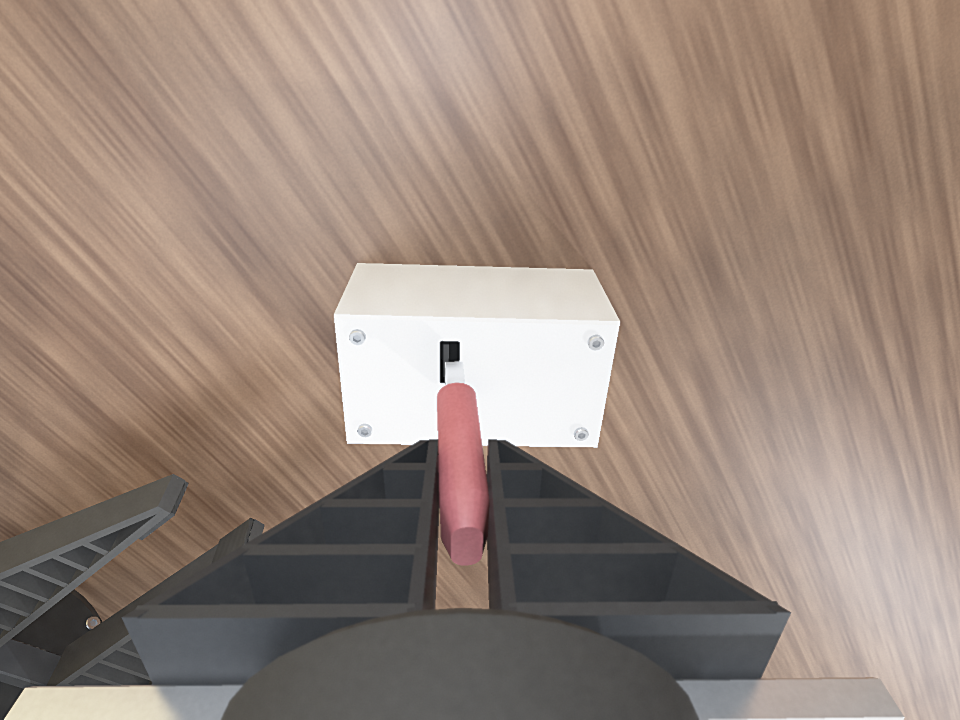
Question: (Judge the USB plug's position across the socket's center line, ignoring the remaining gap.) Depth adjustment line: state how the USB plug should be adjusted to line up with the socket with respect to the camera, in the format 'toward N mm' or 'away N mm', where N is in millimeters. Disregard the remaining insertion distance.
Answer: toward 3.6 mm

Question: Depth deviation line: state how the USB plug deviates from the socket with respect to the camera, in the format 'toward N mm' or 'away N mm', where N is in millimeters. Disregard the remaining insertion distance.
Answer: away 3.6 mm

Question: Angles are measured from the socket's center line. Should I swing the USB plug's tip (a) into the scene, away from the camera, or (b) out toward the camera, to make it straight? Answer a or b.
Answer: a

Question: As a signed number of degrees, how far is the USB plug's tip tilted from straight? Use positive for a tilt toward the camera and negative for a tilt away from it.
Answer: +4°

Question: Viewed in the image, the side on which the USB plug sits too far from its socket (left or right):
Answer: Right

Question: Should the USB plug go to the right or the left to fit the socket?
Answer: It should go to the left.

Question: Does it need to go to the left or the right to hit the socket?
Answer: left

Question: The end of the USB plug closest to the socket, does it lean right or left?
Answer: It leans left.

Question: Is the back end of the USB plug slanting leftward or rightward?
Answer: It slants rightward.
